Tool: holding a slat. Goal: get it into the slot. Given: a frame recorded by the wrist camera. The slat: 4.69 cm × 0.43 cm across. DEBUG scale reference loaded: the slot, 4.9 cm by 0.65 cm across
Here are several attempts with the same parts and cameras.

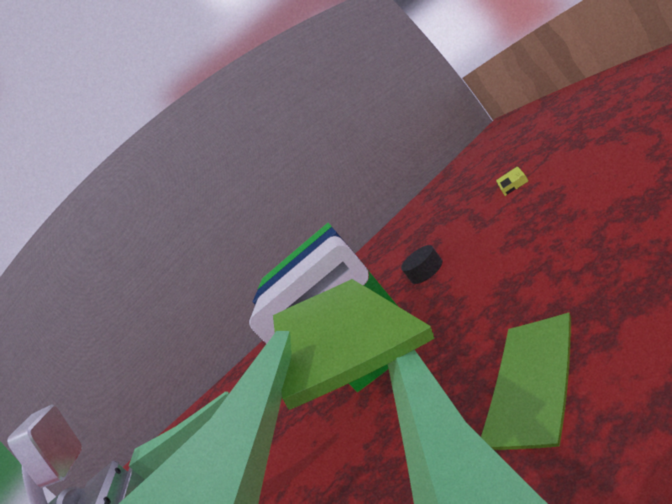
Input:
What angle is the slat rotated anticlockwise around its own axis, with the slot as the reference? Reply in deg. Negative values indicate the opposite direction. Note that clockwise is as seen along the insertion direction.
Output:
-17
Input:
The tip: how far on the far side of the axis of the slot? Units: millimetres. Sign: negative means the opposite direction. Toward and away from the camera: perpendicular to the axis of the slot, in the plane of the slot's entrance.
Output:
-0.6
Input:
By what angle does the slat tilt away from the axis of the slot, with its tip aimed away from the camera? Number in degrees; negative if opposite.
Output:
+4
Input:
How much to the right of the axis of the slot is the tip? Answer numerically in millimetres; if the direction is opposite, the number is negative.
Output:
-0.7

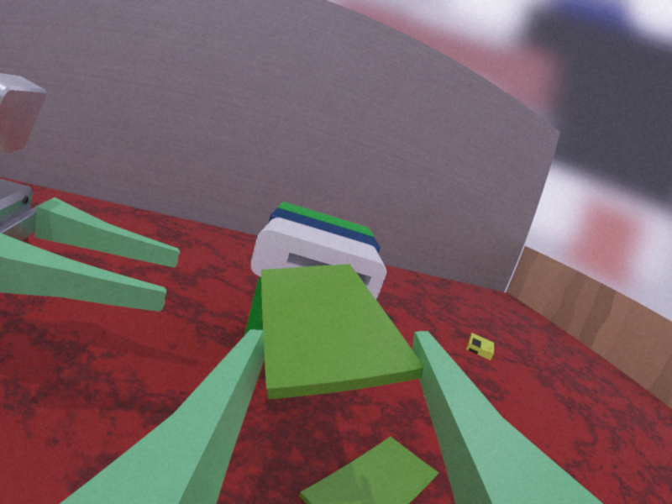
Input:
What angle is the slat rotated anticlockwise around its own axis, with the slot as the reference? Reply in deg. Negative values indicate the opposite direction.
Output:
+17
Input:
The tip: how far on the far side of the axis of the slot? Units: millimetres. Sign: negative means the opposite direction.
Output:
-3.7
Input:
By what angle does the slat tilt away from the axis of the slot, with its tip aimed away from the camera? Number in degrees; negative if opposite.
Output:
-3
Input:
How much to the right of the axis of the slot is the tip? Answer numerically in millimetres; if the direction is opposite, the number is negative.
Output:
-12.4
